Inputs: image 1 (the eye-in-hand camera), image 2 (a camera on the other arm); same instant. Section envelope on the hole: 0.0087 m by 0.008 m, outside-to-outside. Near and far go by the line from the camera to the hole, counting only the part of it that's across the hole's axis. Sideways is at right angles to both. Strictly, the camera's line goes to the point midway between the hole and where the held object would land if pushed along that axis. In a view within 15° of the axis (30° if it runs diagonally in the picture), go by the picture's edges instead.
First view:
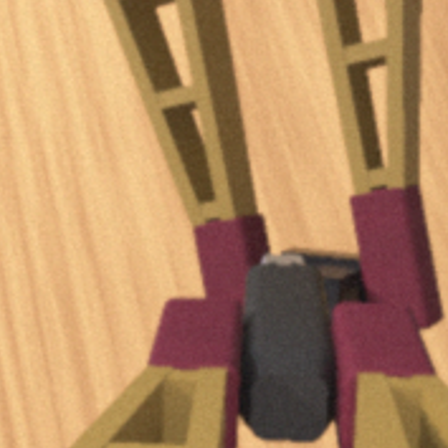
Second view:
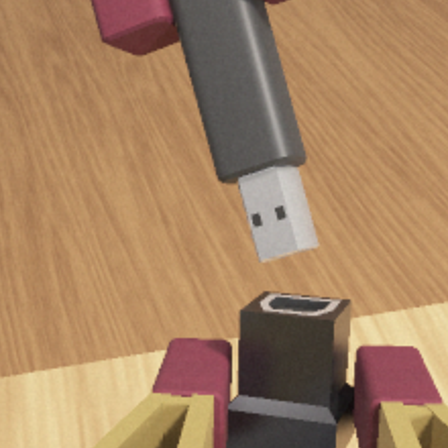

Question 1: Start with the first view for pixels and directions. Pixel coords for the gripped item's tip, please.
(282, 276)
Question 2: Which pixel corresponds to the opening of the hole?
(296, 313)
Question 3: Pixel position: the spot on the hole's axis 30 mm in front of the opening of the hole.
(229, 345)
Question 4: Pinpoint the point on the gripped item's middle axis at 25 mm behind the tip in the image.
(285, 327)
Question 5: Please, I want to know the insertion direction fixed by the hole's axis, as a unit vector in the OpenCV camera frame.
[0.38, -0.10, 0.92]
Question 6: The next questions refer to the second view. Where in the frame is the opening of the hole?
(297, 305)
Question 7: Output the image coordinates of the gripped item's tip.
(286, 255)
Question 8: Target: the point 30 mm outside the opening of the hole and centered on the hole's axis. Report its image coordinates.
(307, 100)
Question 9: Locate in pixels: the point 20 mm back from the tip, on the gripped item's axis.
(249, 117)
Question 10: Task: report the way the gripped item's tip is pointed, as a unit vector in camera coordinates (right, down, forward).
[0.26, 0.96, 0.01]
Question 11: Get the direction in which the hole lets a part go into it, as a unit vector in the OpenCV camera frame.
[-0.03, 0.97, 0.24]
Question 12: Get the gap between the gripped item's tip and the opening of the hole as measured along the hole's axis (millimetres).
8.8
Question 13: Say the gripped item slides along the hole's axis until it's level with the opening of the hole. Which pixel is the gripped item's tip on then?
(283, 316)
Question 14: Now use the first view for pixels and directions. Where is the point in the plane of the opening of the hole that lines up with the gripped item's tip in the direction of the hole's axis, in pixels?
(300, 269)
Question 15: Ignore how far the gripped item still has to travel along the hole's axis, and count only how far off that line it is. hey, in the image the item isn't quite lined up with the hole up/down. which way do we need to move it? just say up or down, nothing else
down
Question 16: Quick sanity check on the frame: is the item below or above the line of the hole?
Above
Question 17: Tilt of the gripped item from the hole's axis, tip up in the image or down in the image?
up
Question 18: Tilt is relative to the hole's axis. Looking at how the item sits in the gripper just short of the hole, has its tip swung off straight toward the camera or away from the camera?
Its tip has swung 15° away from the camera.
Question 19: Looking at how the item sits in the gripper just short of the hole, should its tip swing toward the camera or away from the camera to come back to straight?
Its tip should swing 15° toward the camera.
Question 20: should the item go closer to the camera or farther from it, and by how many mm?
farther from the camera, 3.7 mm
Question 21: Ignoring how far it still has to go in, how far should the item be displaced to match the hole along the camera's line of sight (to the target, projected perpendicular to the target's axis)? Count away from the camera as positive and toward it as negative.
+3.7 mm
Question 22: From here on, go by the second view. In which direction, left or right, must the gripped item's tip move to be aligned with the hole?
right
